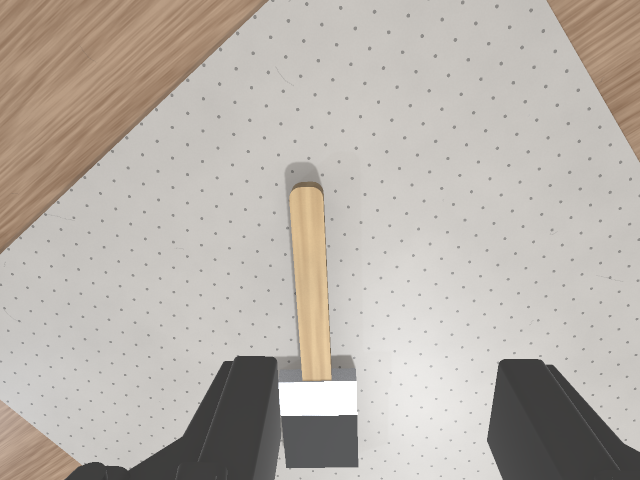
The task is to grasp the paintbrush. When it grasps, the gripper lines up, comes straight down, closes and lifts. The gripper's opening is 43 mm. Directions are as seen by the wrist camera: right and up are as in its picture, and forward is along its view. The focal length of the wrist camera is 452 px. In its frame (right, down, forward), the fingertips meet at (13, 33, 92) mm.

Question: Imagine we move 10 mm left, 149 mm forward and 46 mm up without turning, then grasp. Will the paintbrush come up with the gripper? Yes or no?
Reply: No
